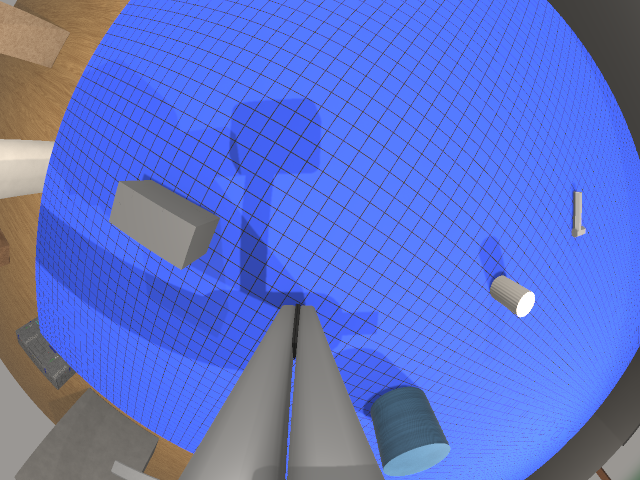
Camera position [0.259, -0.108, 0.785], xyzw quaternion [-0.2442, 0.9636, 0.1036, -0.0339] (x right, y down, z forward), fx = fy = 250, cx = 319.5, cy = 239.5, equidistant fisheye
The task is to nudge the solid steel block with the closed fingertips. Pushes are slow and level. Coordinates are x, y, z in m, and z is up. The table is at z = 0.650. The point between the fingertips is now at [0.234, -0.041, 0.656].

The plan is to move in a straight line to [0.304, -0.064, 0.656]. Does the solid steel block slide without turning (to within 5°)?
No
